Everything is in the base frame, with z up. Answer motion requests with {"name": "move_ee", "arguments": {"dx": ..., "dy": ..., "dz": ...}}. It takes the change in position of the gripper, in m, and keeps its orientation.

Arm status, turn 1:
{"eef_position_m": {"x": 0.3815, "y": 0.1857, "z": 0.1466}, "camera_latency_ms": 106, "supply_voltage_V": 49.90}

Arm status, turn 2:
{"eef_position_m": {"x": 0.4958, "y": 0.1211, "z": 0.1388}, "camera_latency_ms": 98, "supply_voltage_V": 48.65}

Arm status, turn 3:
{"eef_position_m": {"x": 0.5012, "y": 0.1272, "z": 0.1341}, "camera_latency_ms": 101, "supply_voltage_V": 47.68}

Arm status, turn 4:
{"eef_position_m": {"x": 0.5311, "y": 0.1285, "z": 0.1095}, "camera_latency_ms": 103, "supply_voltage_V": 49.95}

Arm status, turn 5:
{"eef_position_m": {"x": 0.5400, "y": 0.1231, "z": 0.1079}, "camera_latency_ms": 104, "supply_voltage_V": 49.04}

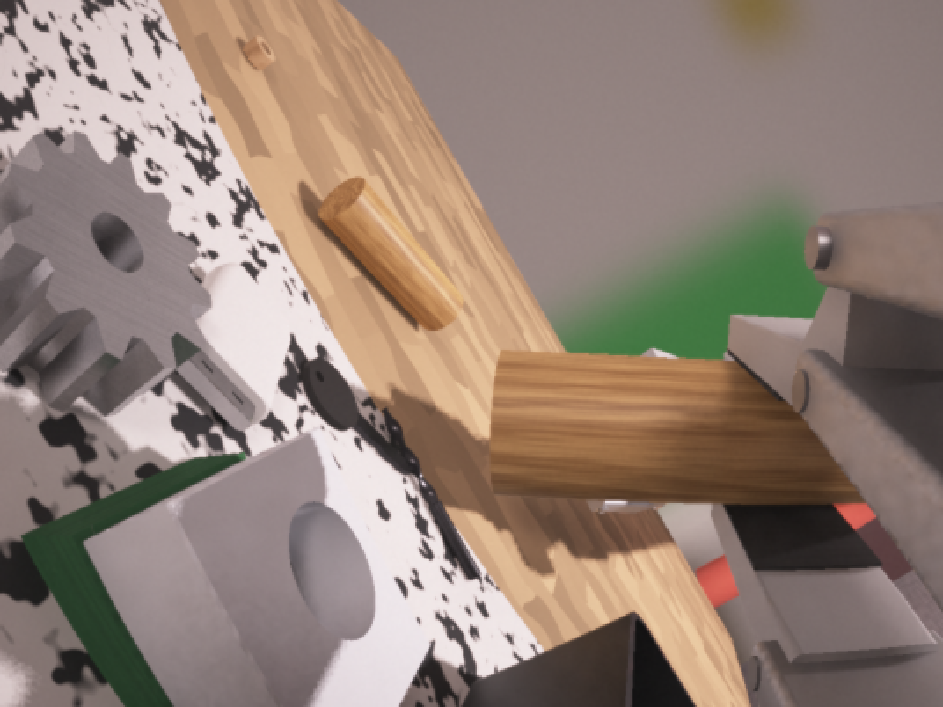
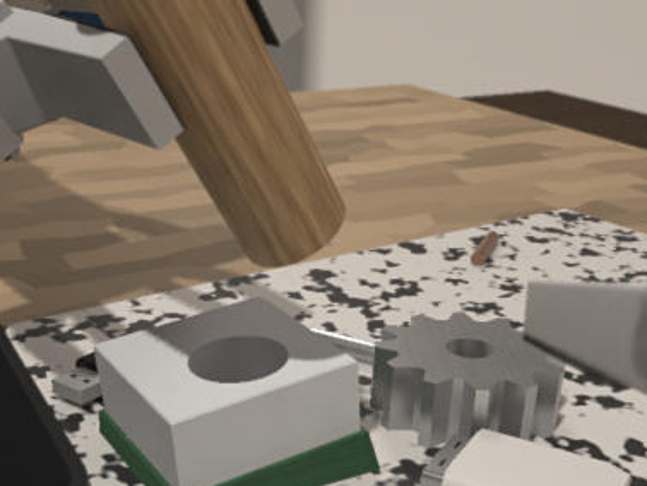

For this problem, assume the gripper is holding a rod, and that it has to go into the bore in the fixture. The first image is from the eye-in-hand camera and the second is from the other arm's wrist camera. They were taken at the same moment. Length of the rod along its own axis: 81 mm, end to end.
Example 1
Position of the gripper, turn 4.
{"x": 0.5311, "y": 0.1285, "z": 0.1095}

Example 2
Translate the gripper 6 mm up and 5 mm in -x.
{"name": "move_ee", "arguments": {"dx": -0.0050, "dy": 0.0000, "dz": 0.0060}}
